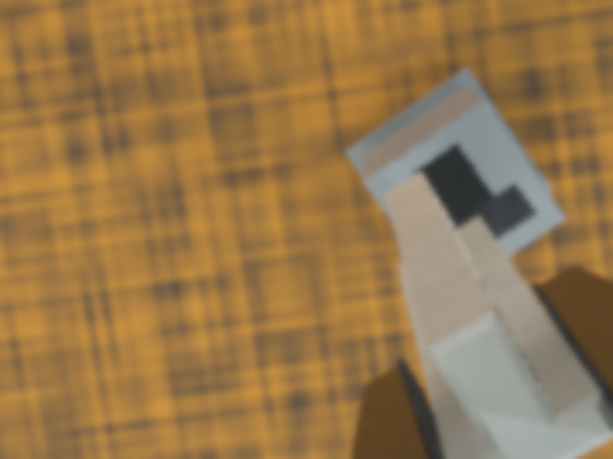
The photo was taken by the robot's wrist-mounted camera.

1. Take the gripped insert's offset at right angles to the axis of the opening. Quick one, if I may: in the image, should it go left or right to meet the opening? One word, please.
right

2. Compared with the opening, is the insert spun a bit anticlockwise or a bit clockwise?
clockwise

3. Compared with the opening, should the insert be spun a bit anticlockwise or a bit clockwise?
anticlockwise

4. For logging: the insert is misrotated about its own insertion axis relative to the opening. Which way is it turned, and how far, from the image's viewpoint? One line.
clockwise 3.4 degrees

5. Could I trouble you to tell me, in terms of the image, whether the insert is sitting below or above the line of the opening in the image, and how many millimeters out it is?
Below, 1.9 mm
